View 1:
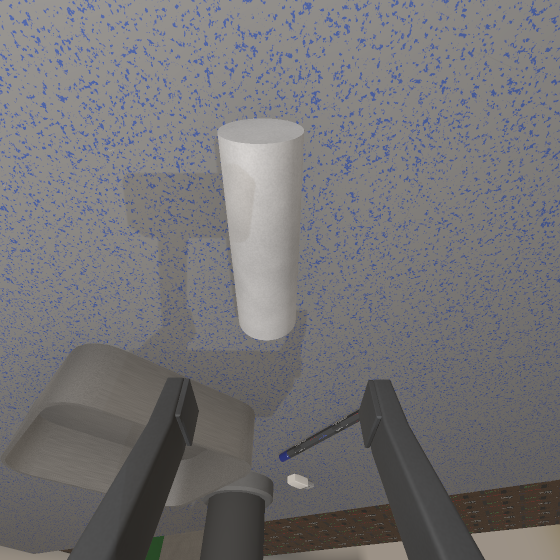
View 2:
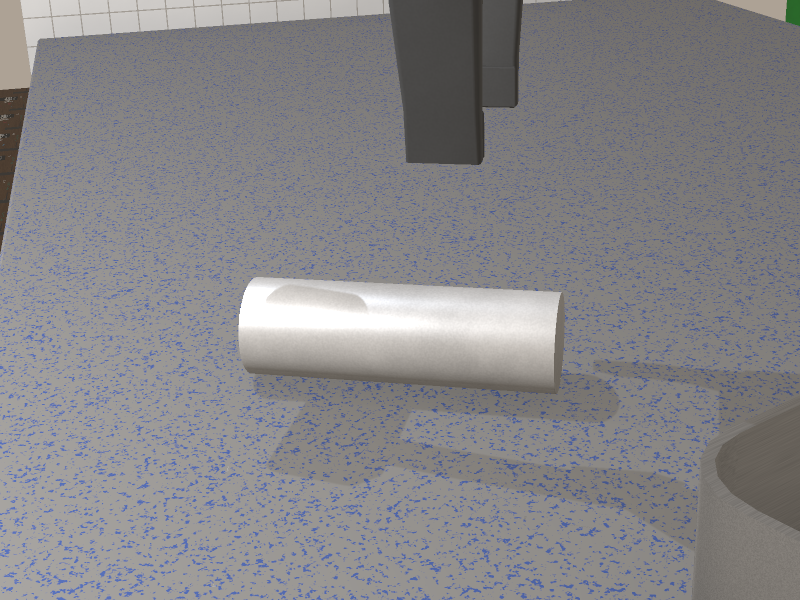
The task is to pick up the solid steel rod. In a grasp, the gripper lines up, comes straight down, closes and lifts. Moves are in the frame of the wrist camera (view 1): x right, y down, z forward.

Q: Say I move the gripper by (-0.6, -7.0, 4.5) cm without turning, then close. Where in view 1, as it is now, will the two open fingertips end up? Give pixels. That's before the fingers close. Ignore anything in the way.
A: (205, 231) and (329, 232)

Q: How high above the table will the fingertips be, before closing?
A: 1.1 cm

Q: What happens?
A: It's held firmly, and lifts cleanly.
